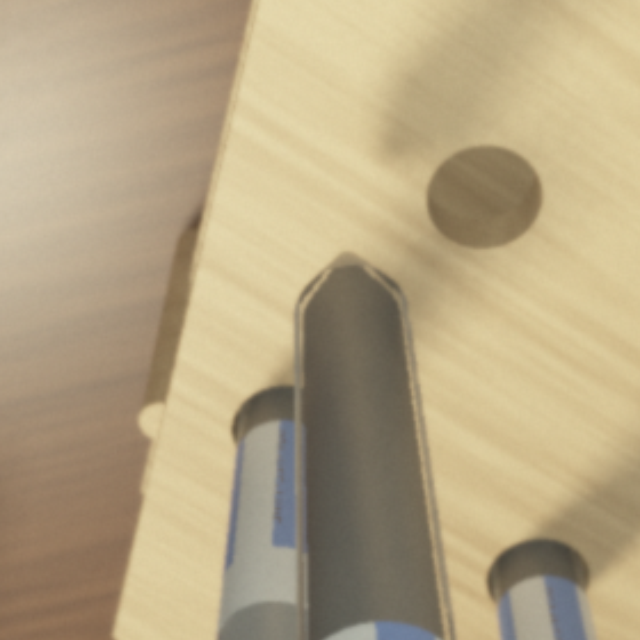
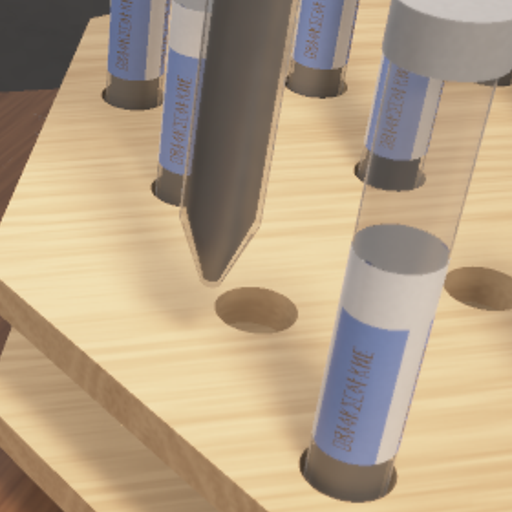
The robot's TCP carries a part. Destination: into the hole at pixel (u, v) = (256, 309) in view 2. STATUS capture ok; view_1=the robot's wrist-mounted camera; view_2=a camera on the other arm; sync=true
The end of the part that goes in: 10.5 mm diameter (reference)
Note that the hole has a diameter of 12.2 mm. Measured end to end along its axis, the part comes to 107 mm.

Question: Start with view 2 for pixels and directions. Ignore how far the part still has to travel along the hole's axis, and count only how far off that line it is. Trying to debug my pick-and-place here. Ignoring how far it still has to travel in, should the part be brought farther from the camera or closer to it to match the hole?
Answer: Farther
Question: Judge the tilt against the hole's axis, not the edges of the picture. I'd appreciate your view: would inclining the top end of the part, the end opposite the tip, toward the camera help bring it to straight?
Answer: Yes
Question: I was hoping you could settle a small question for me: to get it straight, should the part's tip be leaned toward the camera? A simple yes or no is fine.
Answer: No
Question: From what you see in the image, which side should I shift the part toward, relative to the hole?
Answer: The right
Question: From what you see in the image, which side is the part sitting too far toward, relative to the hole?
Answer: The left
